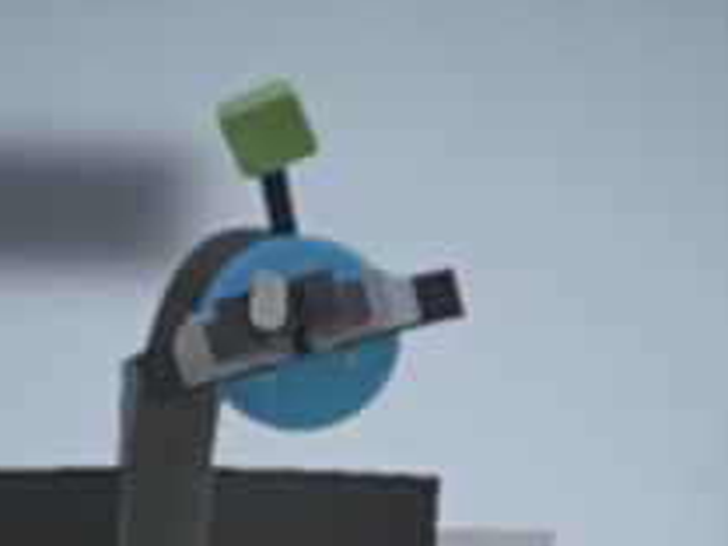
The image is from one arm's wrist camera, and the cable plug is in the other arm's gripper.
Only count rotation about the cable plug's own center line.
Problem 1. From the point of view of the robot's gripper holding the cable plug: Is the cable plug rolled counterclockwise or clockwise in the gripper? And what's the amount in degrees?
Counterclockwise, 18°
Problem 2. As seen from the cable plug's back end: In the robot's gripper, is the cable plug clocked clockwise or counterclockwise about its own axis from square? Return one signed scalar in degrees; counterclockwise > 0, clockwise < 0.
18
